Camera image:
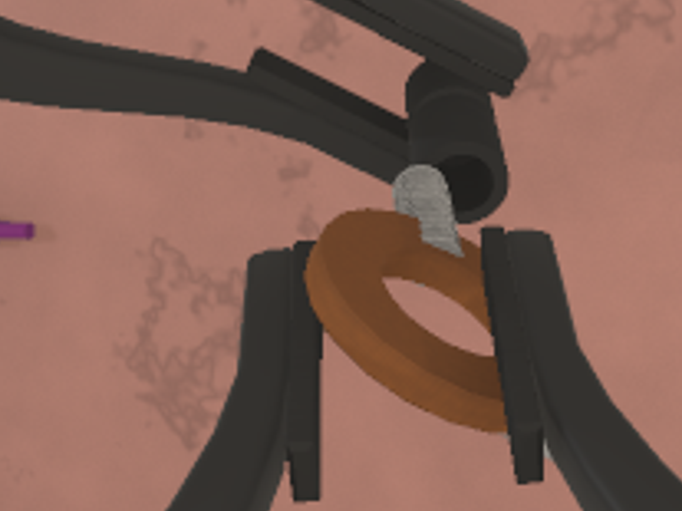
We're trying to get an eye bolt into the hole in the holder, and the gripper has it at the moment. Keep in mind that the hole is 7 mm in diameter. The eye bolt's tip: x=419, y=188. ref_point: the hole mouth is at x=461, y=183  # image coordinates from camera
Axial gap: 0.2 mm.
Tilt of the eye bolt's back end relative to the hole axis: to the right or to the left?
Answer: Right
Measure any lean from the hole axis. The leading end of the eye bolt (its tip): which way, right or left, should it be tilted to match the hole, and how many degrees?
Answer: Right, 2°
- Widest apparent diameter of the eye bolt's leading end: 54 px
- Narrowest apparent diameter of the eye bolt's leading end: 47 px
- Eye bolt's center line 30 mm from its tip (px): x=450, y=358
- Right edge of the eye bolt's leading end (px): x=446, y=184
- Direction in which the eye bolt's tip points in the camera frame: [-0.08, -0.44, 0.90]
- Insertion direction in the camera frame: [-0.05, -0.44, 0.90]
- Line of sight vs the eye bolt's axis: 30°
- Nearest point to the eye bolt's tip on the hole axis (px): x=461, y=184
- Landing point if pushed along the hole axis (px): x=419, y=187
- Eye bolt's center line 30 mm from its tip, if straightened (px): x=438, y=359
